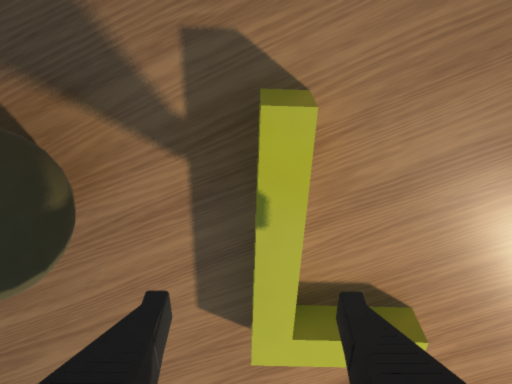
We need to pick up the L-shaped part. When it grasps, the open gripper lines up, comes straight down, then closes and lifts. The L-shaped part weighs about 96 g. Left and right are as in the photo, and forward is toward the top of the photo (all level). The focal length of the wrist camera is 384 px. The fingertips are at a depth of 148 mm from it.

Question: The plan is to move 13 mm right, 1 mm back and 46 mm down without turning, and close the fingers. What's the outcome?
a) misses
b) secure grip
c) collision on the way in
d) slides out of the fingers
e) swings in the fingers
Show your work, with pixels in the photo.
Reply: Open fingertips: (216, 235) and (346, 236)
Their height above the table: 5 mm
Way in: clear.
The fingers overlap it by 19 mm from their tips.
Width at the pads: 20 mm
Once gripped, the pads press on it head-on.
Weight: about 96 g
Center of mass: (304, 278), 26 mm horizontally from the middle of where it's gripped
The pads can hold that.
Answer: b
